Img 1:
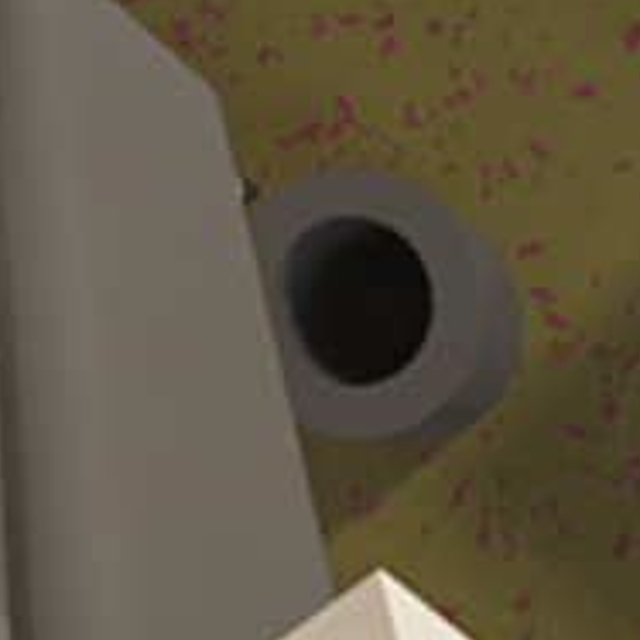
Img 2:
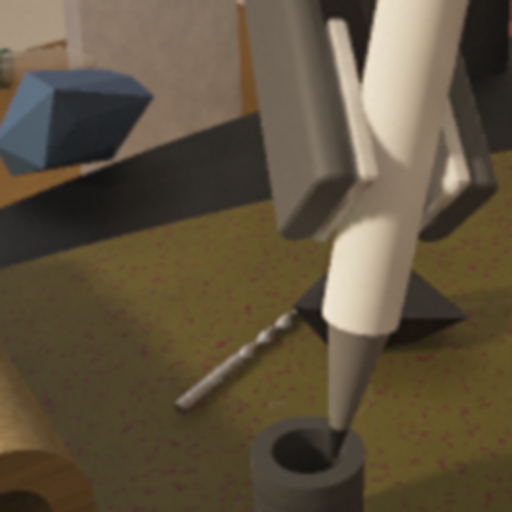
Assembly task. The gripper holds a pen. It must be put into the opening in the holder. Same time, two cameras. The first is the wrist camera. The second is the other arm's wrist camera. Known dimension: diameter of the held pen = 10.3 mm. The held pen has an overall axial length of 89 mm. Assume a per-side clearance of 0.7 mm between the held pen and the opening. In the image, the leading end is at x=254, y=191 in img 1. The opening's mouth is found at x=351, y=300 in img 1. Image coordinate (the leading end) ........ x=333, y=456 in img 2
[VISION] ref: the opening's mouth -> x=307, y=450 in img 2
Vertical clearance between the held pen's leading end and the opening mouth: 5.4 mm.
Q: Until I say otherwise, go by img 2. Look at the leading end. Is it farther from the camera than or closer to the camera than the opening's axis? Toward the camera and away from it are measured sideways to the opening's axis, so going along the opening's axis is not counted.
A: closer
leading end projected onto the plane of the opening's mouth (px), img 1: x=271, y=199
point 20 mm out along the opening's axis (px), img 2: x=305, y=344

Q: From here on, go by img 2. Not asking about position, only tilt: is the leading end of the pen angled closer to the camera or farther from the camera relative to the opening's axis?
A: closer

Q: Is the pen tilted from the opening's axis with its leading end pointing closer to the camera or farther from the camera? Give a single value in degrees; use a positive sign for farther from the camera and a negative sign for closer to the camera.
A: -4
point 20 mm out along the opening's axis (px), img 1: x=287, y=279

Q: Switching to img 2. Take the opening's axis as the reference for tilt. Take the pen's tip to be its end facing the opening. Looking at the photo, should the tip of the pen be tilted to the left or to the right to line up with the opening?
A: To the right.
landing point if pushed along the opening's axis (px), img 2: x=333, y=483

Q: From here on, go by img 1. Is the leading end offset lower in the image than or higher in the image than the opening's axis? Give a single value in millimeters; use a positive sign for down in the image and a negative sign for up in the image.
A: -7.2

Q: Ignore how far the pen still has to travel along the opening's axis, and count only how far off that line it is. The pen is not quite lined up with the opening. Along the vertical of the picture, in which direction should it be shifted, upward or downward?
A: Downward

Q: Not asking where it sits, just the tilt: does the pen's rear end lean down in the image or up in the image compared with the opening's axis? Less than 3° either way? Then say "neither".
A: down

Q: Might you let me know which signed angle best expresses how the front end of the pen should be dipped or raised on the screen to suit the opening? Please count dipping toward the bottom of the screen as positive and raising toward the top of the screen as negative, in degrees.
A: +6°
